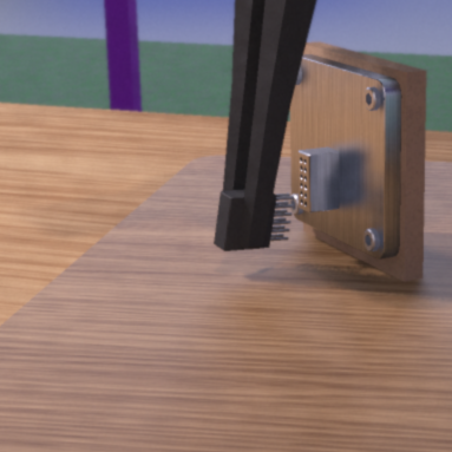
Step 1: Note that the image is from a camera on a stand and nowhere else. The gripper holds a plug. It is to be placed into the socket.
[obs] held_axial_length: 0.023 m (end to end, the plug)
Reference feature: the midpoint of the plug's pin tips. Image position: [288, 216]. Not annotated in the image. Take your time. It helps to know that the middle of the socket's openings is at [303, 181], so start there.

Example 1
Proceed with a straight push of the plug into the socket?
No. Tilt the plug's rear end 3 degrees down in the image and 9 degrees away from the camera, pivoting on its tip. Twist it 8 degrees counterclockwise, as seen from its rear end. Move the plug 9.5 mm up in the image and 3.1 mm towards the camera. Then guide it straight in.
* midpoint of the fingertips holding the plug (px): [240, 240]
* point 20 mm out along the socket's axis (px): [242, 189]
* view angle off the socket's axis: 64 degrees
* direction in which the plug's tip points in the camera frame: [0.80, -0.12, 0.59]
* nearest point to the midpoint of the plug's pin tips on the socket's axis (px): [288, 183]
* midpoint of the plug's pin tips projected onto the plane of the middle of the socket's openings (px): [303, 214]
